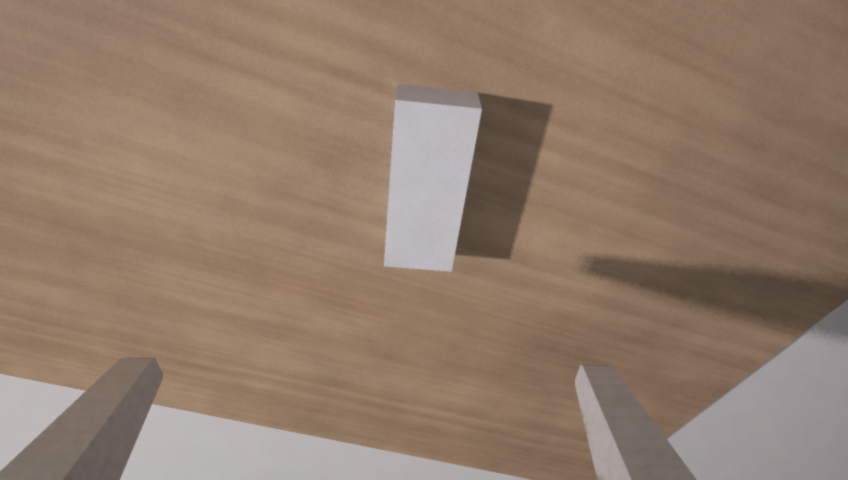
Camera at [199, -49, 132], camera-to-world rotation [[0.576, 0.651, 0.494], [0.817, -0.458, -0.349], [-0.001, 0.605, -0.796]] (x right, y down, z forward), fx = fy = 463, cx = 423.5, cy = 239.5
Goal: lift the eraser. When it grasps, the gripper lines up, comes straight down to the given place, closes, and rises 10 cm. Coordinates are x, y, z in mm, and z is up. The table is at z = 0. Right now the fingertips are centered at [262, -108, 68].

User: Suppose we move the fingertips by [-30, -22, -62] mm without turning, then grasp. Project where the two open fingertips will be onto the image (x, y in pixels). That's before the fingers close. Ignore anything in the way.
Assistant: [123, 178] and [420, 185]

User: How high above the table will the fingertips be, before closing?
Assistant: 5 mm

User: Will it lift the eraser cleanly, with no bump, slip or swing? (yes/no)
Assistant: no

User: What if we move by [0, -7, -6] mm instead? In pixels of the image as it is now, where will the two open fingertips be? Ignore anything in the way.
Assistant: [154, 353] and [544, 360]

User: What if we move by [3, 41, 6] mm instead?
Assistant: [297, 320] and [799, 328]

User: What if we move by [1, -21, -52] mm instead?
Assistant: [196, 259] and [479, 264]
